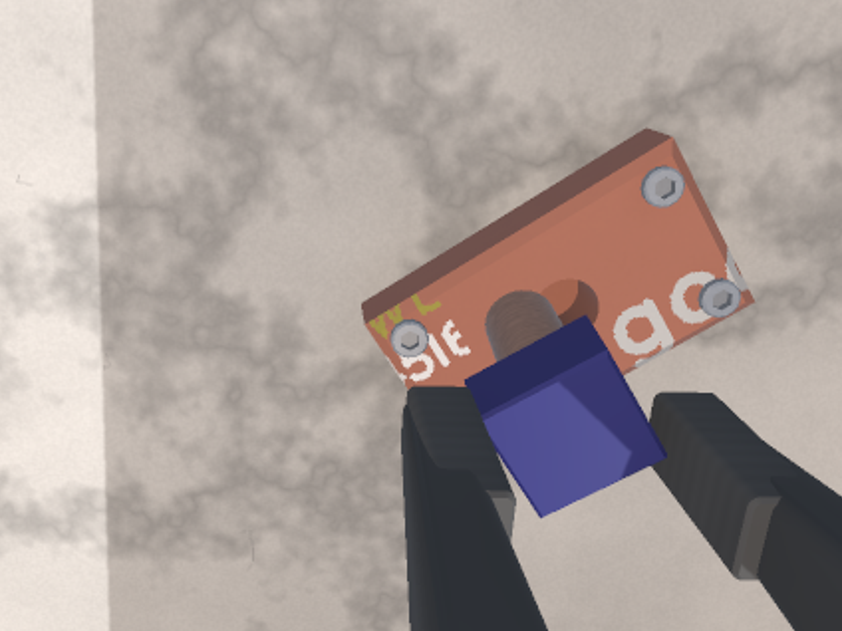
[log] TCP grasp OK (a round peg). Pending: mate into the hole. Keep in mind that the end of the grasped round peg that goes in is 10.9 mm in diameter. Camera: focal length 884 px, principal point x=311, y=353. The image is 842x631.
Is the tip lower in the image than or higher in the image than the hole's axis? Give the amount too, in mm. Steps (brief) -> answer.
Tip at x=520, y=322, hole at x=566, y=310
Gap along the axis ≈ 13.5 mm
Pushed straight in, it lands at x=502, y=296
Its miss has a component of 13.5 px toward the top of the picture
Scale that way ≈ 5.61 px/mm
Offset = 13.5 / 5.61 = 2.4 mm
So: higher, 2.4 mm
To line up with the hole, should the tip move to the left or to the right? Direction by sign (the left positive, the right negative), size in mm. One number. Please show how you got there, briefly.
Tip at x=520, y=322, hole at x=566, y=310
Gap along the axis ≈ 13.5 mm
Pushed straight in, it lands at x=502, y=296
Its miss has a component of 65.0 px to the left
Scale that way ≈ 5.86 px/mm
Offset = 65.0 / 5.86 = 11.1 mm
So: -11.1
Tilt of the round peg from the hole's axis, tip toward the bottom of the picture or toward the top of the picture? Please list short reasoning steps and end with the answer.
Tip at x=520, y=322
30 mm back along its center line: x=564, y=420
If it were straight, that would be at x=573, y=400
The difference has a component of 20.0 px toward the bottom of the picture
At about 7.34 px/mm, that's 20.0 / 7.34 = 2.7 mm
Its back end leans asin(2.7 / 30) = 5° that way, so its tip points toward the top of the picture
So: up
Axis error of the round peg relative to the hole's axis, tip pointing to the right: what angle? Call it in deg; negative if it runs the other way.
+2
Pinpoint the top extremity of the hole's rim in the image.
x=569, y=279
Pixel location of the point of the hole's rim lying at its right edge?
x=598, y=310
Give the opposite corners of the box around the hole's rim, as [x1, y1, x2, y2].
[533, 279, 598, 340]
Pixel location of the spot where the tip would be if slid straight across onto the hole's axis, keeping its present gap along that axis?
x=589, y=337
